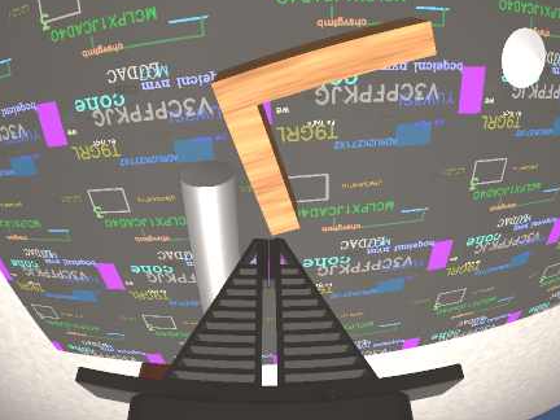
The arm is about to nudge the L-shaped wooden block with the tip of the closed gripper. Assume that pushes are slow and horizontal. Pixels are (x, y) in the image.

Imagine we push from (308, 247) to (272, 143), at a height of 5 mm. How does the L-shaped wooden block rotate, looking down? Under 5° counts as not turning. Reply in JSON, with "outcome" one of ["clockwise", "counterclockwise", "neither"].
{"outcome": "clockwise"}

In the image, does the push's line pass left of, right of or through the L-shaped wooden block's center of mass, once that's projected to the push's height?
Left of it

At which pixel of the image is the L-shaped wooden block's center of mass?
(298, 105)
